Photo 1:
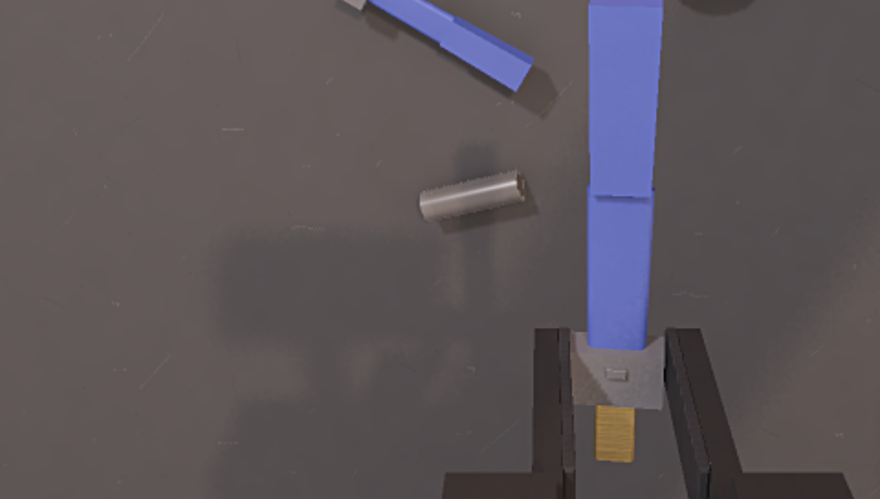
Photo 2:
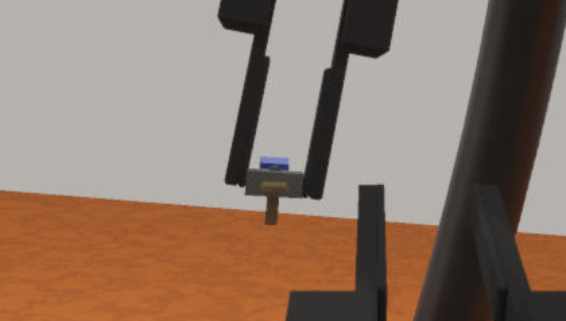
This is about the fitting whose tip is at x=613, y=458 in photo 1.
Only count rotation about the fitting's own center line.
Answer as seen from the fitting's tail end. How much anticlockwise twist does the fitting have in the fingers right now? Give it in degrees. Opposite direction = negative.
-6
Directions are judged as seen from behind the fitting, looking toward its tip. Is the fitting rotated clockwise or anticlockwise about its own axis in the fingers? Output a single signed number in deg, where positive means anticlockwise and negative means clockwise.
-6
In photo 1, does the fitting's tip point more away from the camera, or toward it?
Away
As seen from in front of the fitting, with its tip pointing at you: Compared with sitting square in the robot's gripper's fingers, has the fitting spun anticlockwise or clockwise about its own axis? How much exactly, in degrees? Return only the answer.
6 degrees anticlockwise
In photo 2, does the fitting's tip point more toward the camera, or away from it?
Toward
